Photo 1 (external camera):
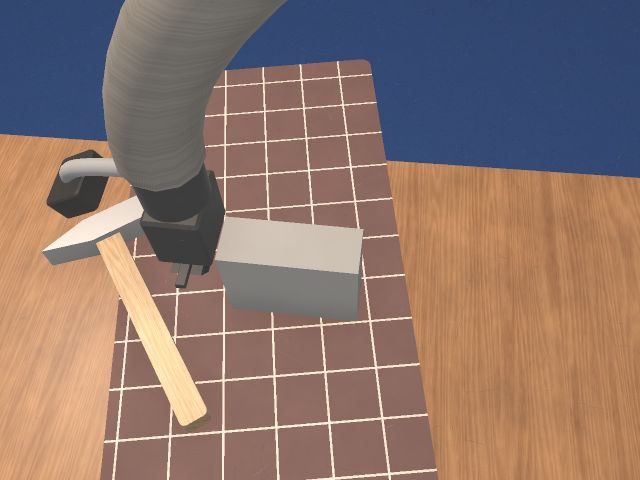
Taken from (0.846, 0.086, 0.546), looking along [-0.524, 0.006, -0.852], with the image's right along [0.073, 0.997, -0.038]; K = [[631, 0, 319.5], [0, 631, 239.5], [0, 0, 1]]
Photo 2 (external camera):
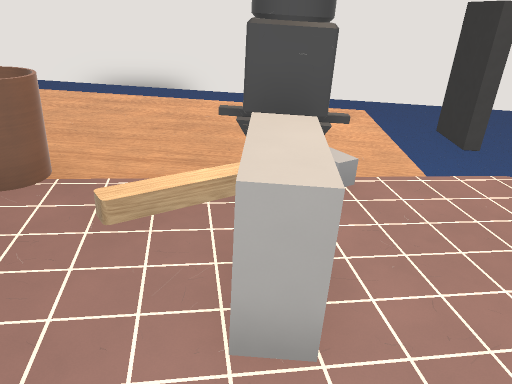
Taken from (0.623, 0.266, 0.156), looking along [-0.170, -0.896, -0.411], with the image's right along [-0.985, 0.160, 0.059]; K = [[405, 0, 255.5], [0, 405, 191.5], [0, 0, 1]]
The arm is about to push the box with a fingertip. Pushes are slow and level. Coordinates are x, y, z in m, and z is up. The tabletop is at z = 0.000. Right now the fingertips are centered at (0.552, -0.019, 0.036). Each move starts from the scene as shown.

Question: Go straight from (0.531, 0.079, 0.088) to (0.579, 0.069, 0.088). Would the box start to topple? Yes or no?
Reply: Yes

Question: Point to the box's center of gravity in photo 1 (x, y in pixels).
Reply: (293, 271)

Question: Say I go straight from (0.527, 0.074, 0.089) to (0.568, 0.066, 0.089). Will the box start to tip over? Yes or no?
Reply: Yes
